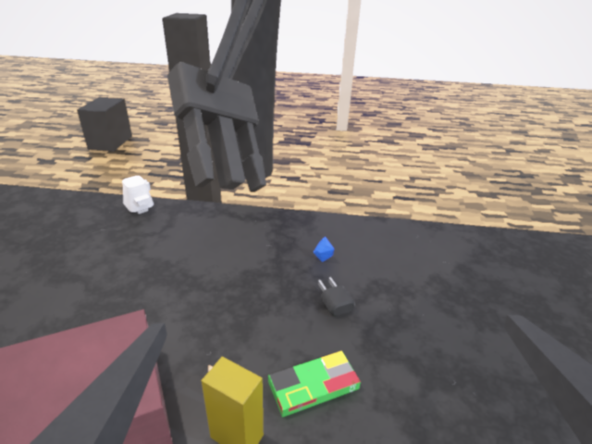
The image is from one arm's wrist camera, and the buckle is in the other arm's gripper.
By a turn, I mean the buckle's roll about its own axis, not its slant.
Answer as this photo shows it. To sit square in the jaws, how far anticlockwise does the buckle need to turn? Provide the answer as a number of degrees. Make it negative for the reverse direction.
32
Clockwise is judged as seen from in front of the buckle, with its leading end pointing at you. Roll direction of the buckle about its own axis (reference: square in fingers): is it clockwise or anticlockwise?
Clockwise
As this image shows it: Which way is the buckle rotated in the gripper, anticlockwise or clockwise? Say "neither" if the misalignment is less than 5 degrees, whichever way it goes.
Clockwise
